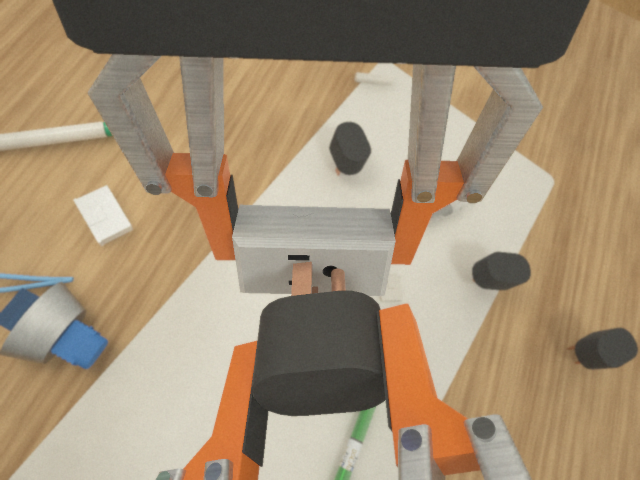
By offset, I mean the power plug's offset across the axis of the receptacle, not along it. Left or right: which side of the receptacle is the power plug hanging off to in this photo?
right
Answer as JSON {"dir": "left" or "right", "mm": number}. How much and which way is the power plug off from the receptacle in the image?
{"dir": "right", "mm": 2.5}
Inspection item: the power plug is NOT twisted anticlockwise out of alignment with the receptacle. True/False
False
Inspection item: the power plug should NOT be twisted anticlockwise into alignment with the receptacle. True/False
True
